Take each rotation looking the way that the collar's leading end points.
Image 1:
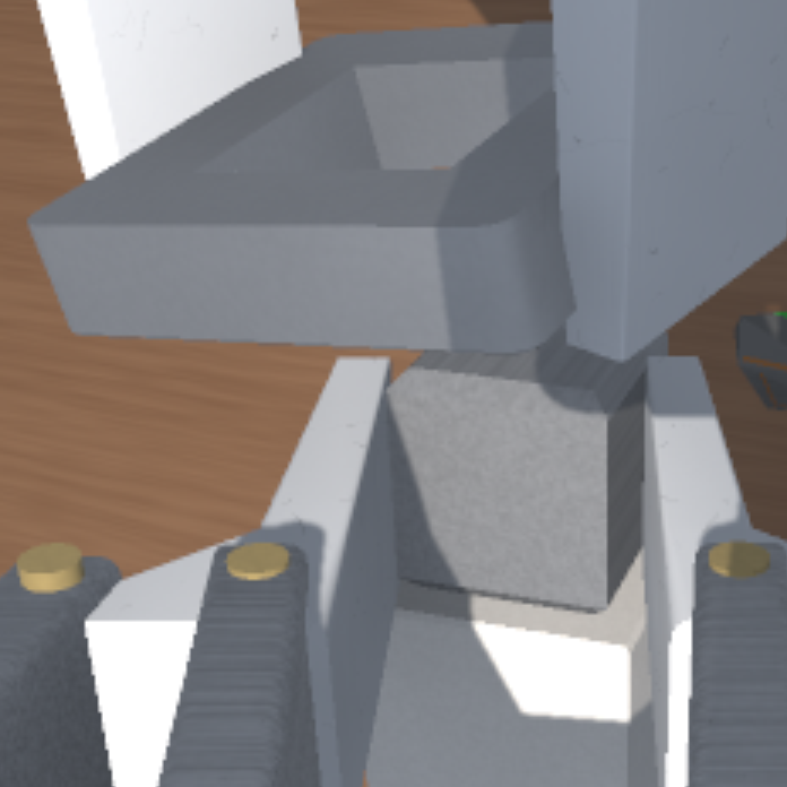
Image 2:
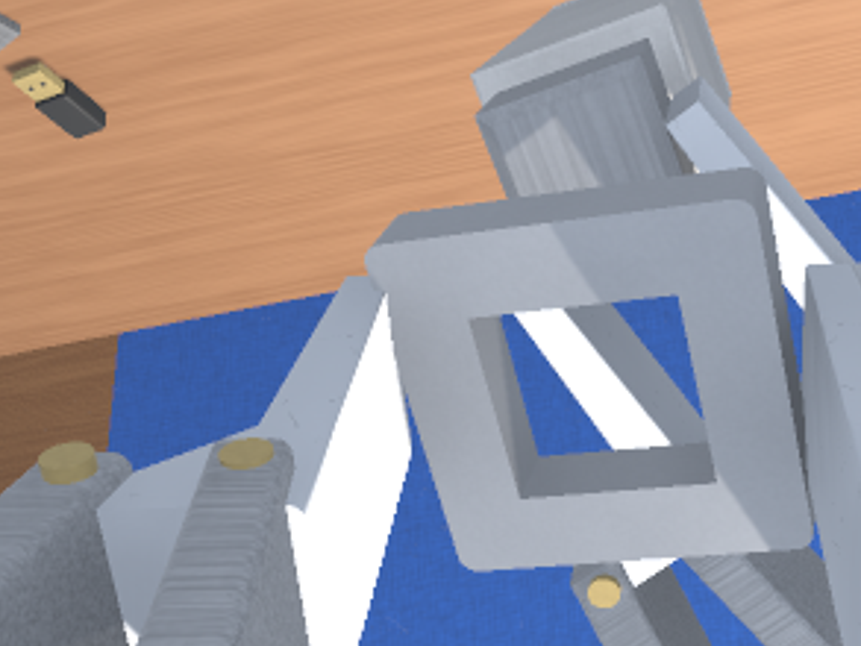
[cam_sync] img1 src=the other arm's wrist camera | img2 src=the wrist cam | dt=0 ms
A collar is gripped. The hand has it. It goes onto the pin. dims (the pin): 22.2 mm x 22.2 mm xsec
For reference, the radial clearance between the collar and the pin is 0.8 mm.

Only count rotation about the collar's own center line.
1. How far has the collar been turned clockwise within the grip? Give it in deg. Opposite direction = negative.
-10
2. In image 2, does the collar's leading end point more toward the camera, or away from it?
away
